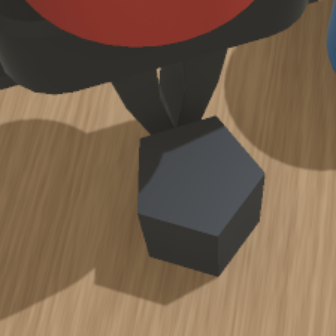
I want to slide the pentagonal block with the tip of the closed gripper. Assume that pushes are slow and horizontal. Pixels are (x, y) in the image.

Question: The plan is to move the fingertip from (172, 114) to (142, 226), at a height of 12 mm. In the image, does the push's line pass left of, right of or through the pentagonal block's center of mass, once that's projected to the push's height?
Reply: Left of it

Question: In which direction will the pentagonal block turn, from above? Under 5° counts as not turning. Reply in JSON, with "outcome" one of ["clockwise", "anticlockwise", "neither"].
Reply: {"outcome": "anticlockwise"}
